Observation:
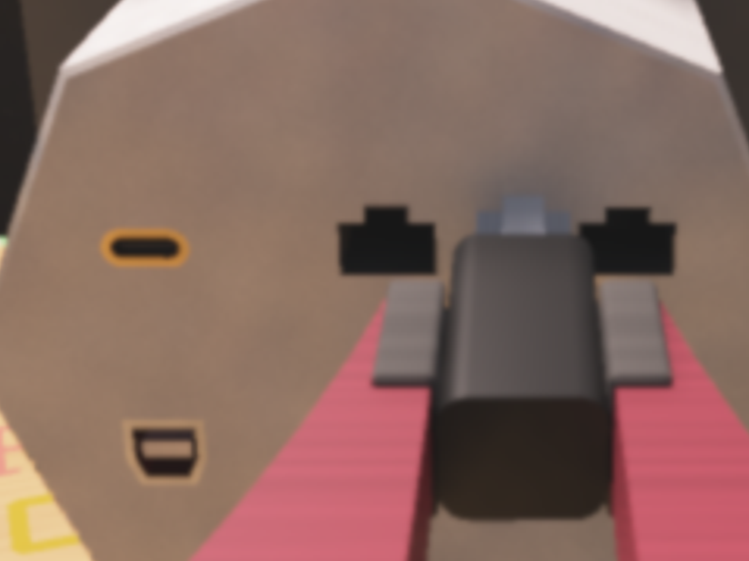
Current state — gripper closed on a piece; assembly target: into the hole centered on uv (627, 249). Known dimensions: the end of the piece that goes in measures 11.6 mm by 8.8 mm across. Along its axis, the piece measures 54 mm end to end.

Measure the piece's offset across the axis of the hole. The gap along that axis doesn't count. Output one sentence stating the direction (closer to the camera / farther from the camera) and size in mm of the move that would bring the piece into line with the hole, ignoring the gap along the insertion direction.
Move it 3 mm farther from the camera.
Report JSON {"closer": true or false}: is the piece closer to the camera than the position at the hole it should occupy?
{"closer": true}
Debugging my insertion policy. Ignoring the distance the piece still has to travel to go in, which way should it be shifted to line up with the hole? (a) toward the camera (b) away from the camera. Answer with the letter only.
b
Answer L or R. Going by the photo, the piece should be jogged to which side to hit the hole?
R
